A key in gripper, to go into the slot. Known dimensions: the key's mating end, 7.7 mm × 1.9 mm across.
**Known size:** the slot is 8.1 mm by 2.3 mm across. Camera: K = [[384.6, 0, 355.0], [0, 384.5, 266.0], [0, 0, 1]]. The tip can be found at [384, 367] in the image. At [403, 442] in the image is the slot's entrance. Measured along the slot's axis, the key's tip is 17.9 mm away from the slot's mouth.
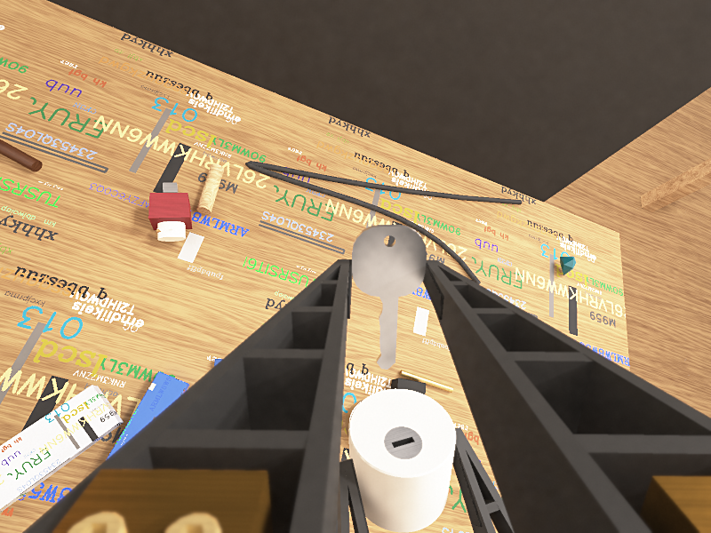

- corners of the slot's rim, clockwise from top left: [391, 442], [412, 436], [414, 441], [393, 447]
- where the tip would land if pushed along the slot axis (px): [384, 402]
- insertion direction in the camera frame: [0.02, 0.89, 0.45]
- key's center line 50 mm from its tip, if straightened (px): [387, 247]
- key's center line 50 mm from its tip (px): [389, 240]

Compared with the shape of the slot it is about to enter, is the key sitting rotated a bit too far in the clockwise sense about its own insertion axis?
Yes

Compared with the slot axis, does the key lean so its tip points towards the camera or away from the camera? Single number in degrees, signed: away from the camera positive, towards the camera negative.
-8

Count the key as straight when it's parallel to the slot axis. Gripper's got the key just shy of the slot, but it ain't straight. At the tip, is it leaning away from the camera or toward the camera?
Toward
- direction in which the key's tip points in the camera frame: [-0.01, 0.95, 0.32]

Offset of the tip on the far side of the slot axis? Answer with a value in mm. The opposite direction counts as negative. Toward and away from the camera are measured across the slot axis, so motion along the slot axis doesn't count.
18.0

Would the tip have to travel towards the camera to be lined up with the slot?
yes

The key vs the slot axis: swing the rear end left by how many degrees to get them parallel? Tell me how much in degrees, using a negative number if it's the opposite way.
0
